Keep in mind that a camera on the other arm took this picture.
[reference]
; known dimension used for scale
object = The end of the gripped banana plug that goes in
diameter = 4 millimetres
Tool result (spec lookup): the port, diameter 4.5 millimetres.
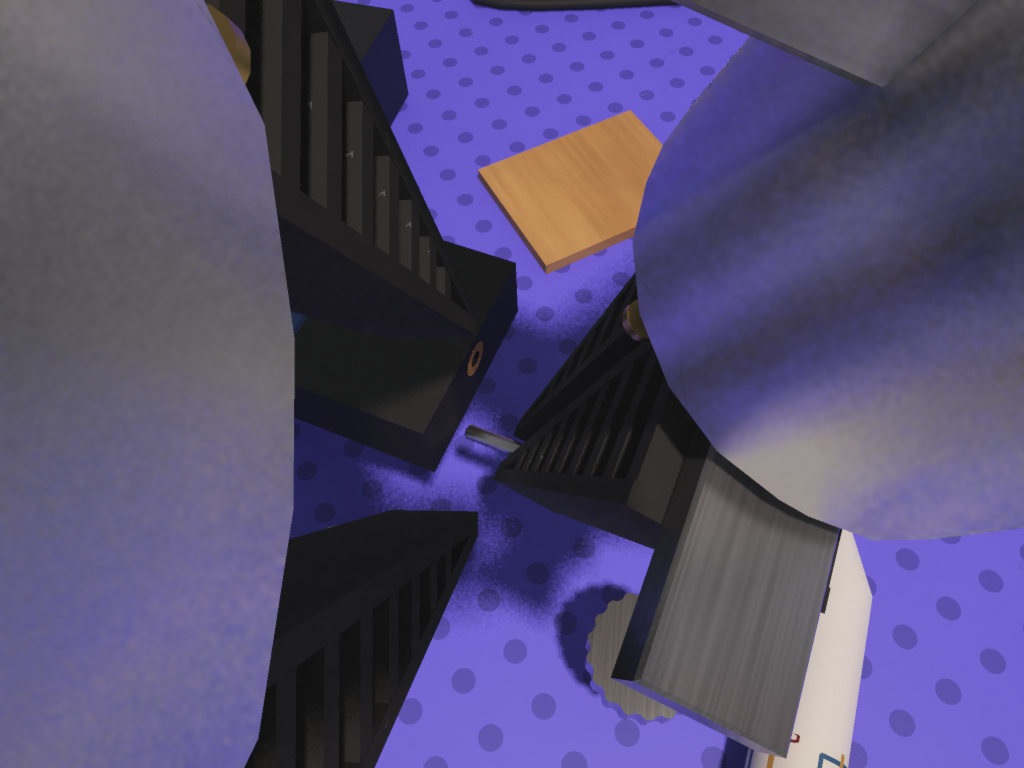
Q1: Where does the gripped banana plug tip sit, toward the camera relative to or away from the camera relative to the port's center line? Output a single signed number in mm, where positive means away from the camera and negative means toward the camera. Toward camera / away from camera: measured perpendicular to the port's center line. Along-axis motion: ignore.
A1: +9

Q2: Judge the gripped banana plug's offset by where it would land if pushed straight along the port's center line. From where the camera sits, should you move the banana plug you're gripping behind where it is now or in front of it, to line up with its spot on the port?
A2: In front
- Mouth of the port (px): [475, 358]
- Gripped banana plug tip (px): [467, 430]
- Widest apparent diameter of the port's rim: 18 px
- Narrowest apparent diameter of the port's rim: 5 px
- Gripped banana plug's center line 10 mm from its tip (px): [501, 443]
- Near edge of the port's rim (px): [473, 357]
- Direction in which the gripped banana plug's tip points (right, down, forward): [-0.91, -0.33, 0.26]
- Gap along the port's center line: 2 mm
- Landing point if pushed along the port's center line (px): [460, 428]
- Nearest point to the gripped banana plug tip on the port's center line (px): [482, 361]
